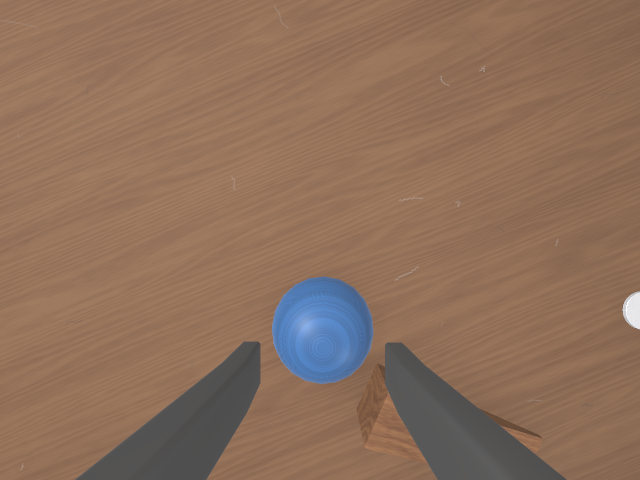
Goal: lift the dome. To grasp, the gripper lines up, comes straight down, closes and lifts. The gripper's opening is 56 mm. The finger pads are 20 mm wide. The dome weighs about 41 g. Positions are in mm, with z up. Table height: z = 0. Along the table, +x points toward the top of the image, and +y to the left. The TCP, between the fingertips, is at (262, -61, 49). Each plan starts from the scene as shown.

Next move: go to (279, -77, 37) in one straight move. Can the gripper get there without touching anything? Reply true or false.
true

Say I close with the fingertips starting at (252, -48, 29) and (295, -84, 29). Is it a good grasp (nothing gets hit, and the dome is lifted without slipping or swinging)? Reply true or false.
false

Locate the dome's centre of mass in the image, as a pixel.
(322, 333)
